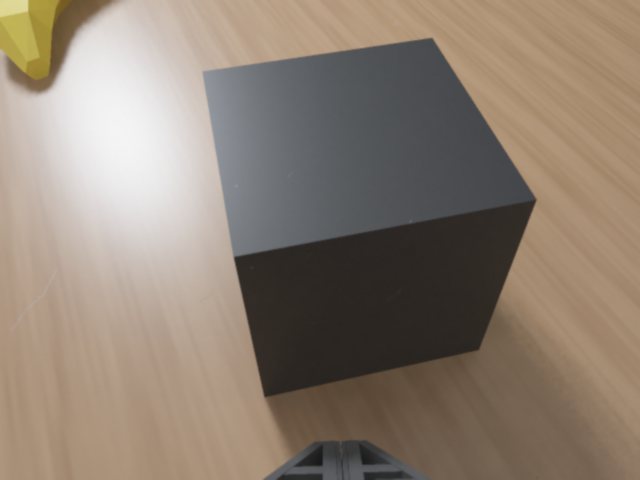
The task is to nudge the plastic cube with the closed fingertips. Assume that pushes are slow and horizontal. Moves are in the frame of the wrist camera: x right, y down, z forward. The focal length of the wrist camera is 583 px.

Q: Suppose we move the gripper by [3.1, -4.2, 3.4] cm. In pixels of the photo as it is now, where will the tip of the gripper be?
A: [462, 241]

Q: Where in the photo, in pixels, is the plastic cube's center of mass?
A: [347, 218]

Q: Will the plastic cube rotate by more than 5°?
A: Yes.
